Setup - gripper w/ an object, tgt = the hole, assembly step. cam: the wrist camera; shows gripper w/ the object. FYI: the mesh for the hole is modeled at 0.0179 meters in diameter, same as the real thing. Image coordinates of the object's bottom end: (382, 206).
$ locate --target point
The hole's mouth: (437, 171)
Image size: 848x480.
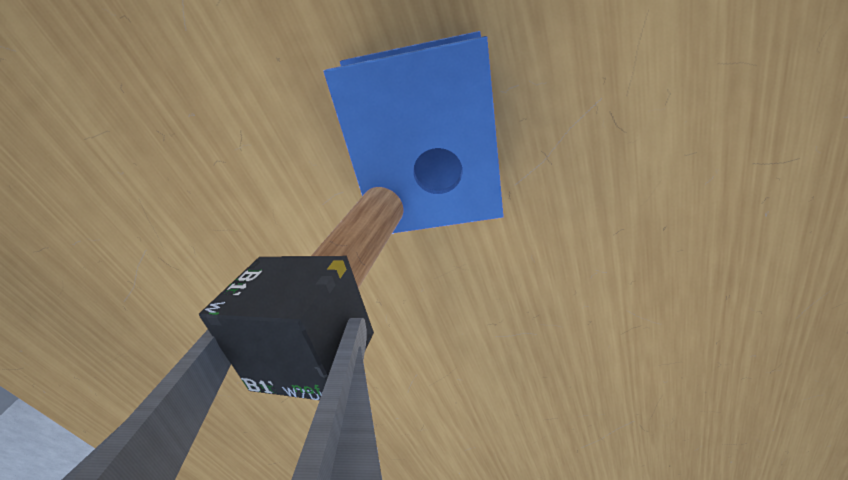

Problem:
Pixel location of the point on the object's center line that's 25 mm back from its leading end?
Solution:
(356, 243)

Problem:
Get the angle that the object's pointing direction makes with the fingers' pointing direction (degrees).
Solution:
12

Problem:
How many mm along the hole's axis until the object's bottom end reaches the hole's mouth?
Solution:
3 mm

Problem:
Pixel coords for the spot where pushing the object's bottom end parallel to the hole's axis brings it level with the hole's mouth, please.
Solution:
(383, 203)

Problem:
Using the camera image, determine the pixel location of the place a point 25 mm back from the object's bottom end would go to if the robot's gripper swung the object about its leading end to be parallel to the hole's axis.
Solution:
(372, 243)

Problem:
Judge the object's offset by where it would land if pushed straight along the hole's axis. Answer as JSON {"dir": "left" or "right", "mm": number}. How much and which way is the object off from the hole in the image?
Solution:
{"dir": "left", "mm": 18}

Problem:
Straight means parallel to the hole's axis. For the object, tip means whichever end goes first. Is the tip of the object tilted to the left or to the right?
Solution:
The tip is tilted to the right.

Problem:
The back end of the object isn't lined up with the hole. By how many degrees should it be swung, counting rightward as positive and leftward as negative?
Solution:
+12°

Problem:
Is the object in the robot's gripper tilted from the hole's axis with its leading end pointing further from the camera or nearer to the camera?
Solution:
nearer

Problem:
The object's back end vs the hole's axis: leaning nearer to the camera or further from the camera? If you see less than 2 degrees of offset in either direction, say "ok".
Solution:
further

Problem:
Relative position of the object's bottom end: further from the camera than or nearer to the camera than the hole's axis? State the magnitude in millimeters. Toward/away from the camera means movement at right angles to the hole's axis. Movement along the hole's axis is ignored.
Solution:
17 mm further

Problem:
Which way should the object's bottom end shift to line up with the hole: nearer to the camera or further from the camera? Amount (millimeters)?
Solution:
17 mm nearer

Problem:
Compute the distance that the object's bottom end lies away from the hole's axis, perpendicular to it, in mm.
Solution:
25
